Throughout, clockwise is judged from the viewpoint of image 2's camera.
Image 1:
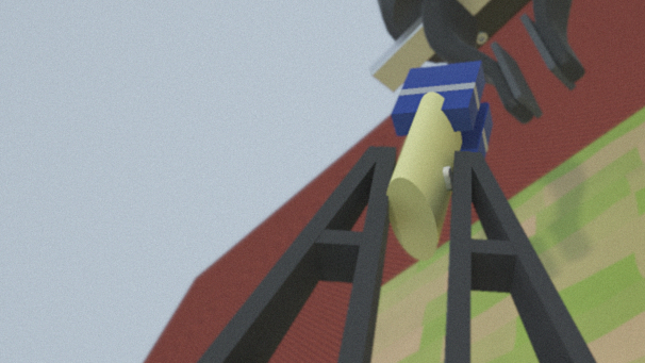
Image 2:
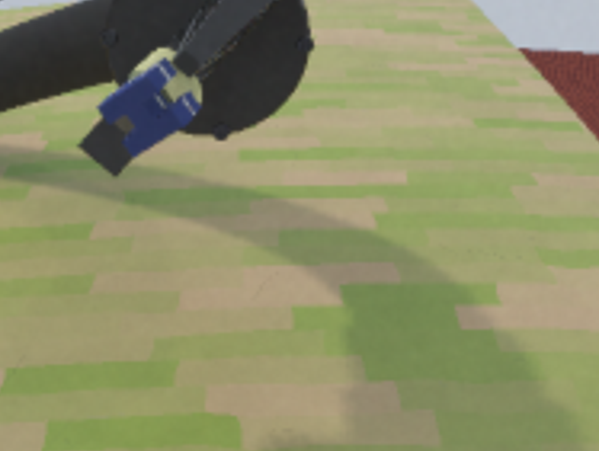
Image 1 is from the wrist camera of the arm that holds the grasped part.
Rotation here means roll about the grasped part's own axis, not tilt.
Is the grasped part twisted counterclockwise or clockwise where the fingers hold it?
Clockwise

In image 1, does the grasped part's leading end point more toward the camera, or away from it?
Away

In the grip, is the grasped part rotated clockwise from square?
Yes
